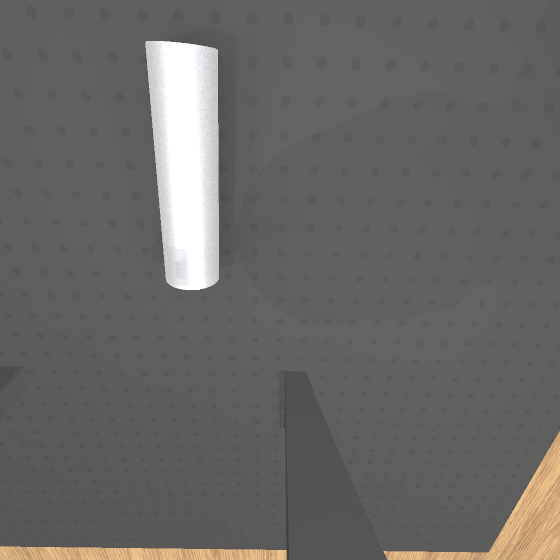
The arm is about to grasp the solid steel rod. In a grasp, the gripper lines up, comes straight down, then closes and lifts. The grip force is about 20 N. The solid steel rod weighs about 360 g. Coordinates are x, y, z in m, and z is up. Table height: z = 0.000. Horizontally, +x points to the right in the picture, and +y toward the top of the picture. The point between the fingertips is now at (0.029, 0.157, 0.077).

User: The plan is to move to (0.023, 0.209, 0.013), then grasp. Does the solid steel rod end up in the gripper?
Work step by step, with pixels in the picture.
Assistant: Open fingertips: (70, 174) and (266, 179)
Their height above the table: 0.013 m
Way in: clear.
The fingers overlap it by 0.012 m from their tips.
Width at the pads: 0.024 m
Once gripped, the pads press on it about 5° from head-on.
Weight: about 360 g
Center of mass: (188, 178), 0.001 m horizontally from the middle of where it's gripped
The pads can hold that.
Answer: Yes
